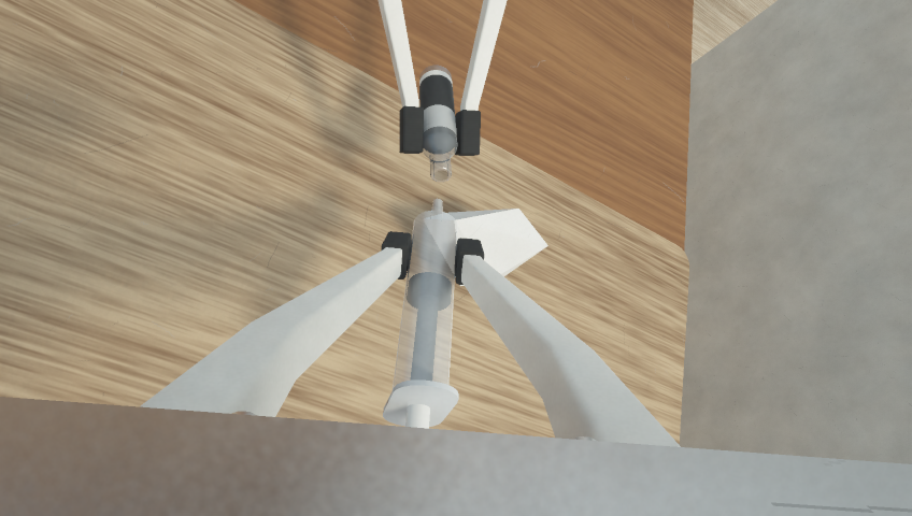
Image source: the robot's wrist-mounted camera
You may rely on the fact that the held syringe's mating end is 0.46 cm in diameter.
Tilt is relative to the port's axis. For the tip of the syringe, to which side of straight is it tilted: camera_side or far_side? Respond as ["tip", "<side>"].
["tip", "far_side"]

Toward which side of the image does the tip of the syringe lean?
Right

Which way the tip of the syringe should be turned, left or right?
It should be turned to the left.

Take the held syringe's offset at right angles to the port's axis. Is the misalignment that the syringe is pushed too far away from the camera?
Yes

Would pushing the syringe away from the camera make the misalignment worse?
Yes
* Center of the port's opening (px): [441, 175]
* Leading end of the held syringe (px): [437, 201]
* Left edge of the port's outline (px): [433, 175]
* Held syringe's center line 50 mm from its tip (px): [427, 312]
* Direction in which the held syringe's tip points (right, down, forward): [0.04, -0.79, 0.61]
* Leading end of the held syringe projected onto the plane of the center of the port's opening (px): [436, 177]
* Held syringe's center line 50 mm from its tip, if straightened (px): [443, 316]
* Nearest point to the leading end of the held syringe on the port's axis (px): [442, 199]
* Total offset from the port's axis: 2.1 mm
